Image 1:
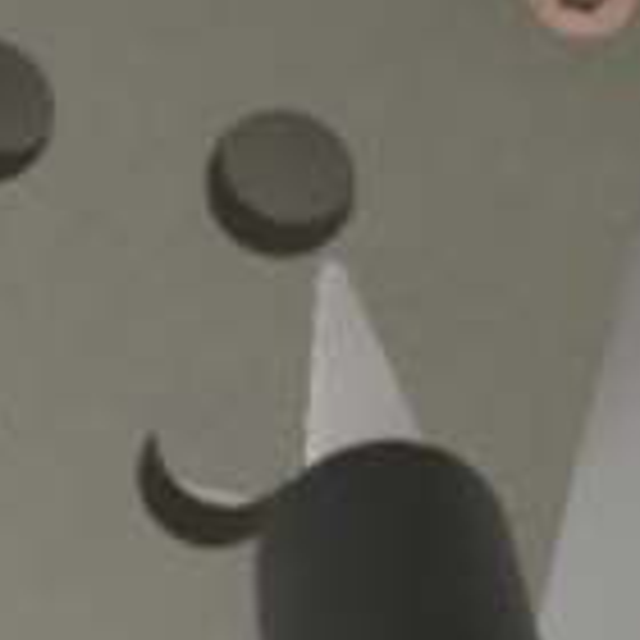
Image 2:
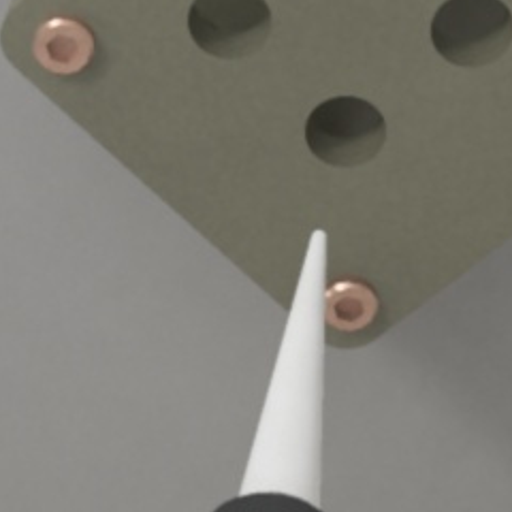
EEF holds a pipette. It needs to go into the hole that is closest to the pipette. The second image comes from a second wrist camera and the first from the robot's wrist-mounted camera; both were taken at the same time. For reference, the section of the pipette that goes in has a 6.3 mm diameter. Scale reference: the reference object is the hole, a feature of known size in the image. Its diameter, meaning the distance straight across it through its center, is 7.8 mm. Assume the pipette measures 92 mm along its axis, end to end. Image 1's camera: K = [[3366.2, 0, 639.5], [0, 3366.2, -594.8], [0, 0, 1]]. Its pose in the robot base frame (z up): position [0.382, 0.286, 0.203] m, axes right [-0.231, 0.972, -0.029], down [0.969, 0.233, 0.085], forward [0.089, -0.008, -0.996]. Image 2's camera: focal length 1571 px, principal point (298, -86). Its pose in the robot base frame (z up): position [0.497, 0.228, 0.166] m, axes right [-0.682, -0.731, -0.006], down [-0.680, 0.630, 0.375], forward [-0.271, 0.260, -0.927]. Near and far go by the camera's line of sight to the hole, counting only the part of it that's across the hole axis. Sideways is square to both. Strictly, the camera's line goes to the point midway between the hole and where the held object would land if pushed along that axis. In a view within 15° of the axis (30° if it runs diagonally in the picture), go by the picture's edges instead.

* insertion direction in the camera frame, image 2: [0.01, -0.38, 0.93]
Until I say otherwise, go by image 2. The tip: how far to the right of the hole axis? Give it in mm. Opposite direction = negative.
-2.6
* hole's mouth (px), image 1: (280, 184)
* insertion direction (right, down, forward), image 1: [0.03, -0.08, 1.00]
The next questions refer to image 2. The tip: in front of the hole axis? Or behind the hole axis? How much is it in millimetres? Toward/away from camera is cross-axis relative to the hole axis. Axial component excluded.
behind, 3.2 mm
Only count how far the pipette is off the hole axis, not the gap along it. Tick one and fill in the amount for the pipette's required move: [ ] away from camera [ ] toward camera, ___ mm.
Toward camera, 3.2 mm
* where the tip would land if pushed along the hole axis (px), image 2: (318, 162)
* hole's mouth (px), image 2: (345, 132)
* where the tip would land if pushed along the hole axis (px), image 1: (361, 190)
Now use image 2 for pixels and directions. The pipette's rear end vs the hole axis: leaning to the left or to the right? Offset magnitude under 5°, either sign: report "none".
left
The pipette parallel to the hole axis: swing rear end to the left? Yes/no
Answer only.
no
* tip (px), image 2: (319, 236)
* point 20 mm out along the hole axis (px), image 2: (350, 254)
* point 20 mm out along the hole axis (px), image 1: (220, 324)
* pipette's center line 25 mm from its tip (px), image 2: (285, 464)
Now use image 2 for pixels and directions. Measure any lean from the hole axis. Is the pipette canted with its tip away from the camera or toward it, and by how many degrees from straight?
Tip toward the camera, 8°
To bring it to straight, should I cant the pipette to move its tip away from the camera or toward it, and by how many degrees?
Tip away from the camera, 8°
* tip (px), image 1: (332, 274)
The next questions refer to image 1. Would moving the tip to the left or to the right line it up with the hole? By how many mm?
left, 3.9 mm
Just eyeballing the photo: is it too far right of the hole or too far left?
It's too far right.
